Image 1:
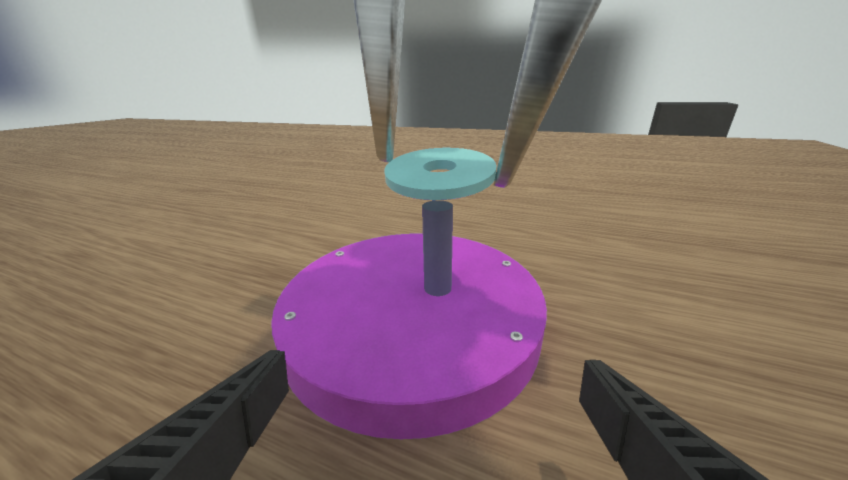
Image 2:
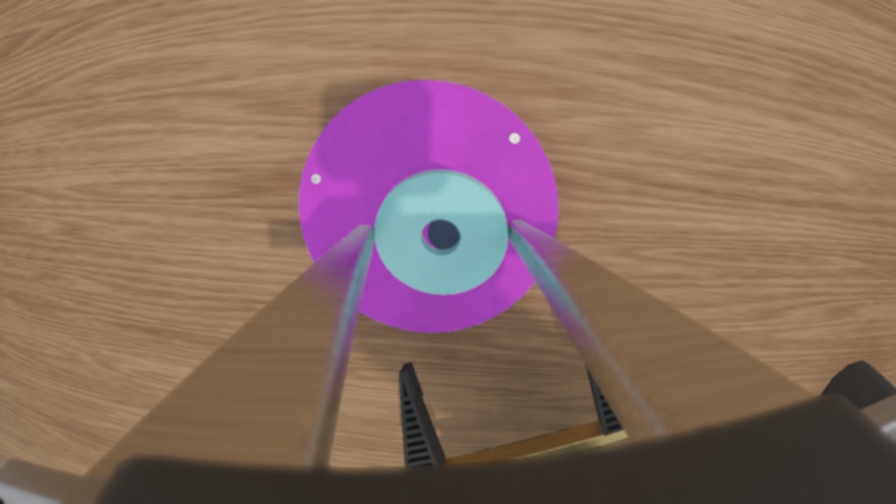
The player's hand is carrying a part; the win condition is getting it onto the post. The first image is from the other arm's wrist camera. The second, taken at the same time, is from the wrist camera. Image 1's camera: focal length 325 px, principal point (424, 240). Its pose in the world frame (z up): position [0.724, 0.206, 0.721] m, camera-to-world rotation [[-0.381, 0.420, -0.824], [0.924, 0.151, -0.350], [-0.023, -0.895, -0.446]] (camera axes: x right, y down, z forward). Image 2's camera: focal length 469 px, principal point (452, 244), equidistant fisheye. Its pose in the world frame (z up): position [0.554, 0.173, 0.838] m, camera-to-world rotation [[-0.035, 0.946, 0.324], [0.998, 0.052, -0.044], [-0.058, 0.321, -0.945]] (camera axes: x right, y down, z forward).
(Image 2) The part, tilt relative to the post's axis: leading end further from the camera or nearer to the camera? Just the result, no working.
Nearer

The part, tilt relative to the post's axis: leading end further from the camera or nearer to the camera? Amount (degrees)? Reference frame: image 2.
7 deg nearer

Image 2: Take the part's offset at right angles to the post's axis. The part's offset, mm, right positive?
-1.3 mm

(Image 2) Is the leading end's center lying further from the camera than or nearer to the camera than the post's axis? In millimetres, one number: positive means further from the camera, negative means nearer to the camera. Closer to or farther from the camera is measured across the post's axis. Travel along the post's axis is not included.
-4.0

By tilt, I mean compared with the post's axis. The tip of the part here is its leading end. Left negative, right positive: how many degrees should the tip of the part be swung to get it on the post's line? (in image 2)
2°

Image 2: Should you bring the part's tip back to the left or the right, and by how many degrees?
The right, 2°

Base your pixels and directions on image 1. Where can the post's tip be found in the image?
(437, 205)

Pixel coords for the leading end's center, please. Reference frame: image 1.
(440, 175)

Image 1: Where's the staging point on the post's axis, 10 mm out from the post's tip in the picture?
(437, 182)

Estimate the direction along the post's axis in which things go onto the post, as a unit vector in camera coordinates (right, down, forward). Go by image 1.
[0.02, 0.89, 0.45]

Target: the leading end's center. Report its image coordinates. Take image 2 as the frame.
(441, 232)

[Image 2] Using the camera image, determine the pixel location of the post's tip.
(444, 233)

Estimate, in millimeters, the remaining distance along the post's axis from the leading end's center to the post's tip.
11.5 mm

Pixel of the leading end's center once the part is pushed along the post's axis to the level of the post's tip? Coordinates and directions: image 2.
(444, 222)

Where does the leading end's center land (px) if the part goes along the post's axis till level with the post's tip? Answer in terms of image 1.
(440, 202)
